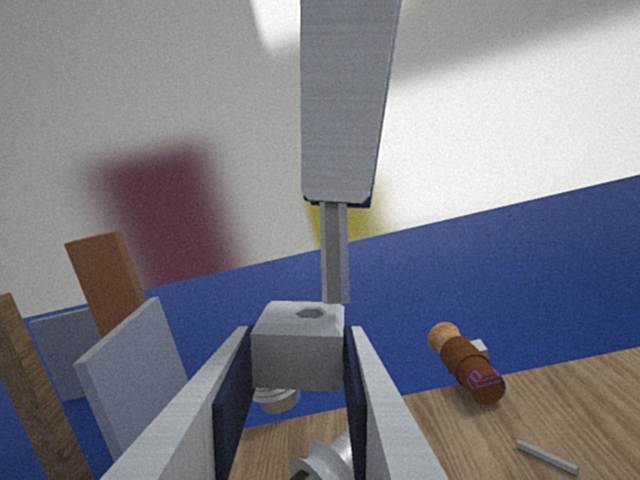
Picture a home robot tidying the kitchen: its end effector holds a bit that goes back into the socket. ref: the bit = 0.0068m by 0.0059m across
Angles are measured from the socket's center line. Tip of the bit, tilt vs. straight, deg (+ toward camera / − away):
16°
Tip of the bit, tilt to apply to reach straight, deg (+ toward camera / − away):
-16°
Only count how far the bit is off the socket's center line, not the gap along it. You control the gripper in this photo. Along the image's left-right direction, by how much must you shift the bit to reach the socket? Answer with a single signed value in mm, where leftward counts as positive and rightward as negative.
+6.5 mm
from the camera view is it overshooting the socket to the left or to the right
to the right
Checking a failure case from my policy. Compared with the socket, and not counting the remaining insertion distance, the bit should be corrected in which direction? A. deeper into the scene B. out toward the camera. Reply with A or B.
A
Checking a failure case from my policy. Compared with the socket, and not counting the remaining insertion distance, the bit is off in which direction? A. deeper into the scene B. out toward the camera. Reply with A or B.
B
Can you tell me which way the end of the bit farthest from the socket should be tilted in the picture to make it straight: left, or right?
Right
